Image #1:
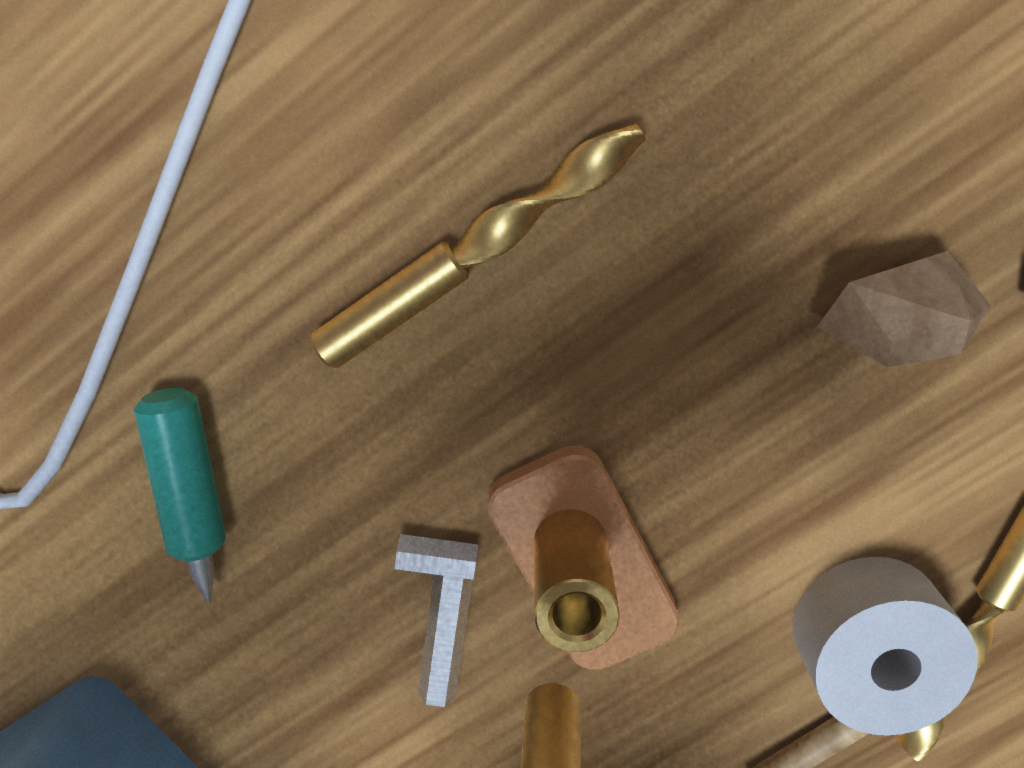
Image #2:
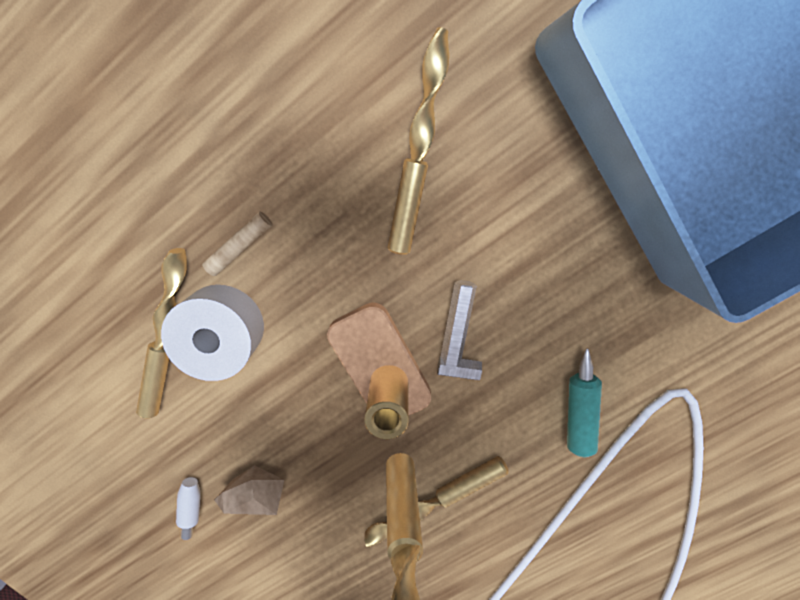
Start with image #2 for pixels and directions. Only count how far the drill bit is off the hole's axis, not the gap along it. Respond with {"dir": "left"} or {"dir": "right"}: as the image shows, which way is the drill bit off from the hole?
{"dir": "right"}

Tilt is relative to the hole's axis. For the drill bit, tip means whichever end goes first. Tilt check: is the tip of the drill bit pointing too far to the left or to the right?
left

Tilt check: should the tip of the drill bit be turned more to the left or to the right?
right

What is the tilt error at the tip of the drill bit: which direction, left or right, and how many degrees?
Left, 3°

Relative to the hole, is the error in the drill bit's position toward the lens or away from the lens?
Toward the lens

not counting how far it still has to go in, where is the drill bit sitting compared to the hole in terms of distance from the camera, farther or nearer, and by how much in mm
nearer, 0.7 mm

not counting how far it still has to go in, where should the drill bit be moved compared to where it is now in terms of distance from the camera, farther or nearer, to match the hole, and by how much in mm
farther, 0.7 mm
